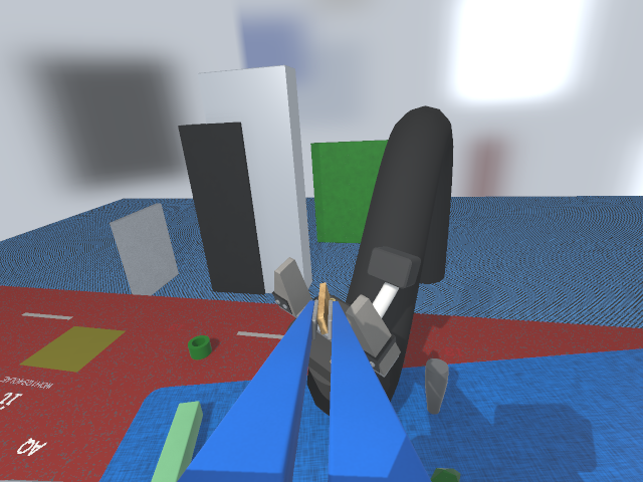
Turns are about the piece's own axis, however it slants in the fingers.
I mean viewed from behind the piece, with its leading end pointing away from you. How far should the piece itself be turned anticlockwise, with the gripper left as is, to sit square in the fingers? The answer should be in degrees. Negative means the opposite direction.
-15
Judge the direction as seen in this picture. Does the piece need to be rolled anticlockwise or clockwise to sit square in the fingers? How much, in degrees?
15° clockwise
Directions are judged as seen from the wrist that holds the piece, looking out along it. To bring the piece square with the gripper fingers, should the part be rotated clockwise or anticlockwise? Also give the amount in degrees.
15° clockwise
